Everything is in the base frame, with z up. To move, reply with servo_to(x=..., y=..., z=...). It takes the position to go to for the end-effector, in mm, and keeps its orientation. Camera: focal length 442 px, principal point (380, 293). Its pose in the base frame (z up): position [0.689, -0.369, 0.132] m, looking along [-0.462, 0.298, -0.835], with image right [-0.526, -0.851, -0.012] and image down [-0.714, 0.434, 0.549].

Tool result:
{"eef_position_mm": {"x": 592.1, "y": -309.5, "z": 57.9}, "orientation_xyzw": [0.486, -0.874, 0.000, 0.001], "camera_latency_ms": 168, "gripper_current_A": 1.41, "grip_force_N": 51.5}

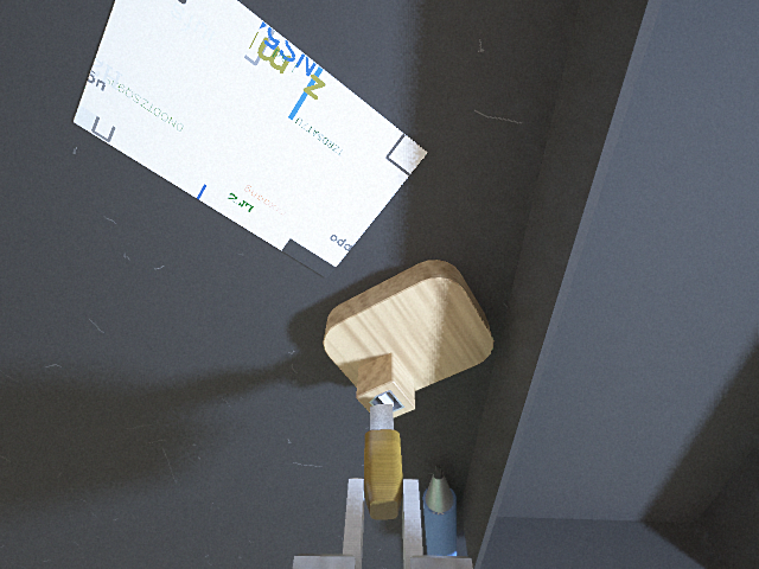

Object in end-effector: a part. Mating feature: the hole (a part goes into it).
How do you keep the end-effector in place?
servo_to(x=592.1, y=-309.5, z=57.9)
